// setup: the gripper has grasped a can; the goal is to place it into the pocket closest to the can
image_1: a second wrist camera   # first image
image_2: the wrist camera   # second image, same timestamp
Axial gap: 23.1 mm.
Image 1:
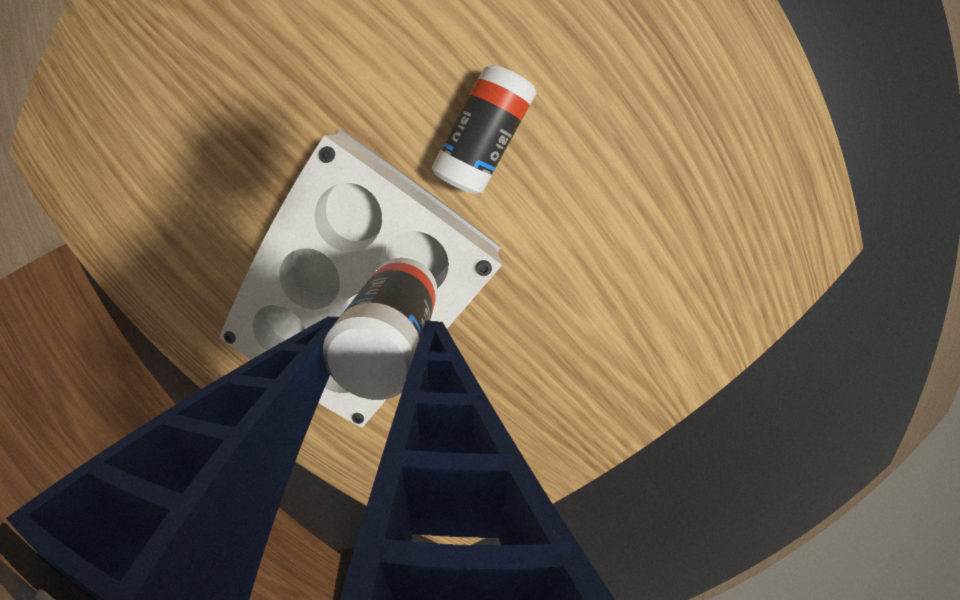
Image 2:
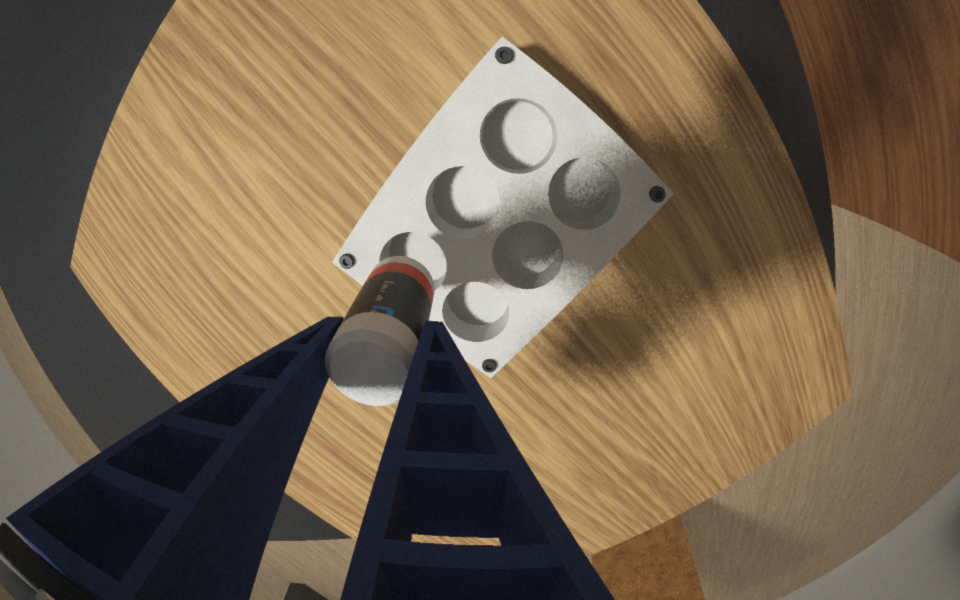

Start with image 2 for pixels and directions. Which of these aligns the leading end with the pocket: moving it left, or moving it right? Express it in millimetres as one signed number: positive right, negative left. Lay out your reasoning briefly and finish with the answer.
Leading end at [401, 285], pocket at [412, 265]
Gap along the axis ≈ 23.1 mm
Pushed straight in, it lands at [415, 263]
Its miss has a component of 3.2 px right
Scale that way ≈ 2.32 px/mm
Offset = 3.2 / 2.32 = 1.4 mm
So: -1.4

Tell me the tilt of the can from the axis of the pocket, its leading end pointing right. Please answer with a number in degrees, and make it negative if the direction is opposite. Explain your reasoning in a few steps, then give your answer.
Leading end at [401, 285]
50 mm back along its center line: [370, 369]
If it were straight, that would be at [355, 362]
The difference has a component of 13.7 px right
At about 3.65 px/mm, that's 13.7 / 3.65 = 3.8 mm
Its rear end leans asin(3.8 / 50) = 4° that way, so its leading end points left
So: -4

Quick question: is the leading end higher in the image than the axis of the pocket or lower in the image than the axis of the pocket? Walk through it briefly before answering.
Leading end at [401, 285], pocket at [412, 265]
Gap along the axis ≈ 23.1 mm
Pushed straight in, it lands at [415, 263]
Its miss has a component of 1.6 px up in the image
Scale that way ≈ 2.26 px/mm
Offset = 1.6 / 2.26 = 0.7 mm
So: higher

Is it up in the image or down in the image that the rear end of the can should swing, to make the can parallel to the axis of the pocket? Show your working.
Leading end at [401, 285]
50 mm back along its center line: [370, 369]
If it were straight, that would be at [355, 362]
The difference has a component of 6.7 px down in the image
At about 3.29 px/mm, that's 6.7 / 3.29 = 2.0 mm
Its rear end leans asin(2.0 / 50) = 2° that way, so its leading end points up in the image
So: up
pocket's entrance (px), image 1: [414, 264]
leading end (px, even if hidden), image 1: [404, 288]
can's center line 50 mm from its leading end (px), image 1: [368, 359]
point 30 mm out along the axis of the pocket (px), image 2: [393, 294]
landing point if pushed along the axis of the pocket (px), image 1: [410, 266]
